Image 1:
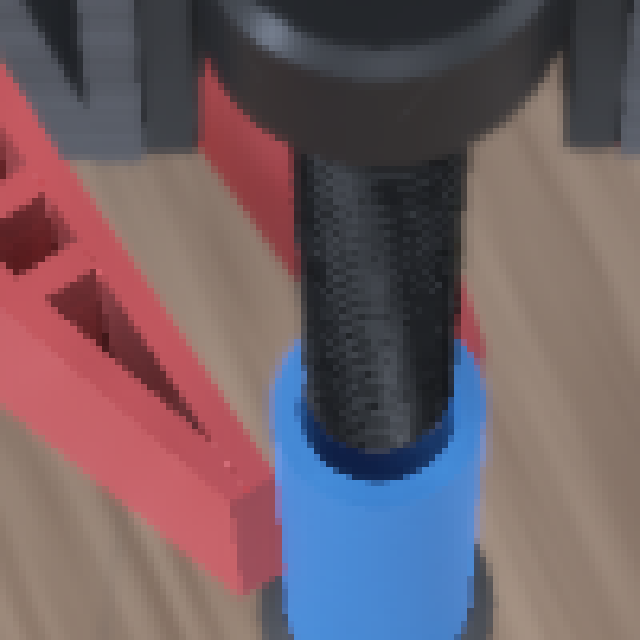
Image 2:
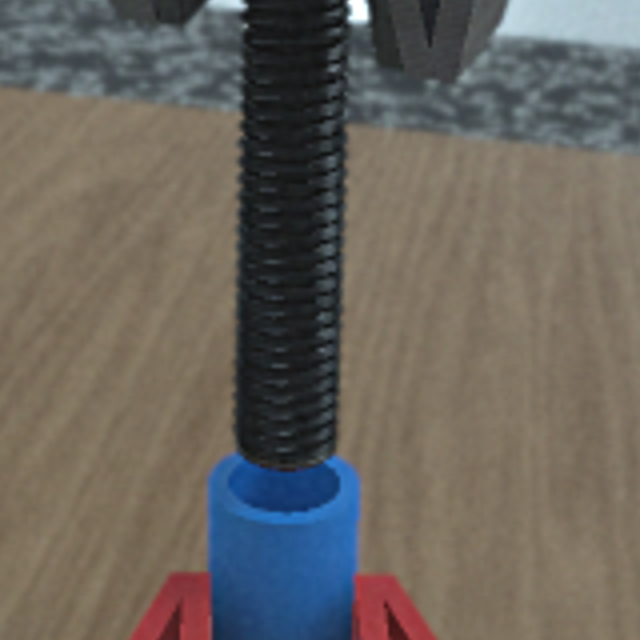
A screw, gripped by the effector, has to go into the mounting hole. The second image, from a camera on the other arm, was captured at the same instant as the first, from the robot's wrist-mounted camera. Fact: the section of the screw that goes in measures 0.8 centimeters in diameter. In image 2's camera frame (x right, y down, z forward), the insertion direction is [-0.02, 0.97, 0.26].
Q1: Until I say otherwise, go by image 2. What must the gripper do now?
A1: It's lined up and straight, so slide it straight in.
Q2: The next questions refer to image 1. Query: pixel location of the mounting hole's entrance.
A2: (378, 406)
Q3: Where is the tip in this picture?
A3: (378, 383)
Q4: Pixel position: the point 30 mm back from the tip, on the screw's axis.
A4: (381, 99)
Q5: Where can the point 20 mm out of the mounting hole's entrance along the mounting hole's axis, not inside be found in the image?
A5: (380, 234)
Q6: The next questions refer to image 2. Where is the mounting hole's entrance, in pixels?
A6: (284, 482)
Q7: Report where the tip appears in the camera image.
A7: (285, 445)
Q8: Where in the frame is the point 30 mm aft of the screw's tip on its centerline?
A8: (295, 52)
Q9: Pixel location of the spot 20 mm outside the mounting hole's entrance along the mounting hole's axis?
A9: (290, 228)
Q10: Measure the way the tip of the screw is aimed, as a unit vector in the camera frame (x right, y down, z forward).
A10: [-0.02, 0.97, 0.26]
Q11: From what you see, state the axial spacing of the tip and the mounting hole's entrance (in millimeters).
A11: 3 mm
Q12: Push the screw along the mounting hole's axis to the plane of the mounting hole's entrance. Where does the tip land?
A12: (284, 482)
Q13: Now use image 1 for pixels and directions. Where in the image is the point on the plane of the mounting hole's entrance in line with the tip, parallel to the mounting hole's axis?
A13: (378, 406)
